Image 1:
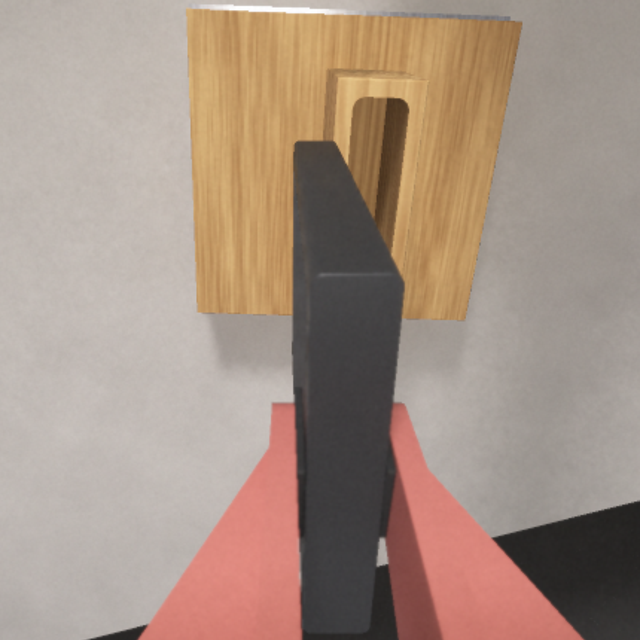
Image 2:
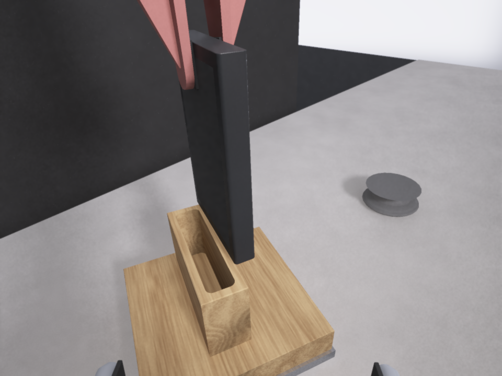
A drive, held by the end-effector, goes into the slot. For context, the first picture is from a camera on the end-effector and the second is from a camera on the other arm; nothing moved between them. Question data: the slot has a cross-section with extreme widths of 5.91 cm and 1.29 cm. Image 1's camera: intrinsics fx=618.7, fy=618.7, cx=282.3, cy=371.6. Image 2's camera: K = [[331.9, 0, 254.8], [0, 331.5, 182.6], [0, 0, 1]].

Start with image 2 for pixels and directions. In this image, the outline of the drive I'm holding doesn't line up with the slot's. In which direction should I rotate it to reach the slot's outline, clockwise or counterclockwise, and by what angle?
Clockwise, 2°.

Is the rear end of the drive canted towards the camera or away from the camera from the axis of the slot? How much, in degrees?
0°

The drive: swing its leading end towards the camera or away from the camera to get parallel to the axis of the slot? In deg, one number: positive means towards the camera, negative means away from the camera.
0

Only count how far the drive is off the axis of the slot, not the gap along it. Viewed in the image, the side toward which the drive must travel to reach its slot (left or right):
Left

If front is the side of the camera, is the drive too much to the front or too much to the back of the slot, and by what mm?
Too much to the back, 11 mm.

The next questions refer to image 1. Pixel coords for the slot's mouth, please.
[368, 227]

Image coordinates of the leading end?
[312, 258]

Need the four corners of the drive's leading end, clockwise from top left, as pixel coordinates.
[293, 140], [337, 140], [328, 357], [291, 357]

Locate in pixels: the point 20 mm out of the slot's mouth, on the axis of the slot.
[380, 253]

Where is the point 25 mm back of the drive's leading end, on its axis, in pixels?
[318, 296]

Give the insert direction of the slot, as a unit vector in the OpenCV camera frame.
[0.00, -0.49, 0.87]

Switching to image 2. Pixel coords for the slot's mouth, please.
[201, 244]

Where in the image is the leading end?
[222, 225]

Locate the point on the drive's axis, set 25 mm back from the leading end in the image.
[218, 184]

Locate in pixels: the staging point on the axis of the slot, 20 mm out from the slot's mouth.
[196, 211]

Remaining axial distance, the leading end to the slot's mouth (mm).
1 mm

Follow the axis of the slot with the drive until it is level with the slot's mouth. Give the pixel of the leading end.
[222, 227]

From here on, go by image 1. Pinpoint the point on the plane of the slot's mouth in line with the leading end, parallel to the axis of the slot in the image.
[312, 257]

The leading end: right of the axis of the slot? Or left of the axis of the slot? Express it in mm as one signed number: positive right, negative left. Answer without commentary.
-15
